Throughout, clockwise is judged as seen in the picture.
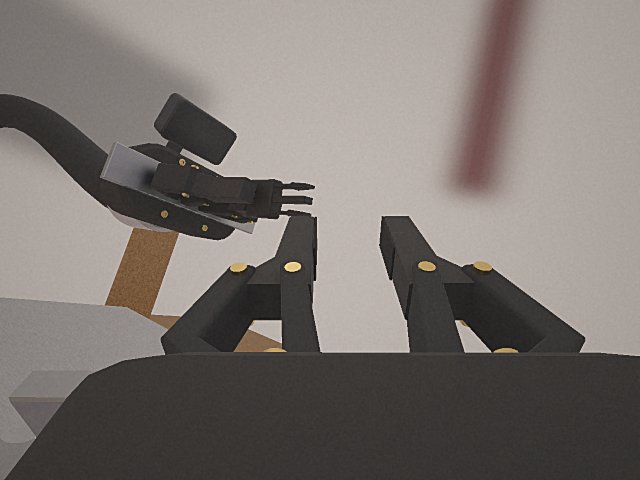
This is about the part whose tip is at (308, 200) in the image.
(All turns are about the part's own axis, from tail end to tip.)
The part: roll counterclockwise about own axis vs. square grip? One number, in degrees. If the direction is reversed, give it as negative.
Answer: 12
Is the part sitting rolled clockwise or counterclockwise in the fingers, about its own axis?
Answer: Counterclockwise
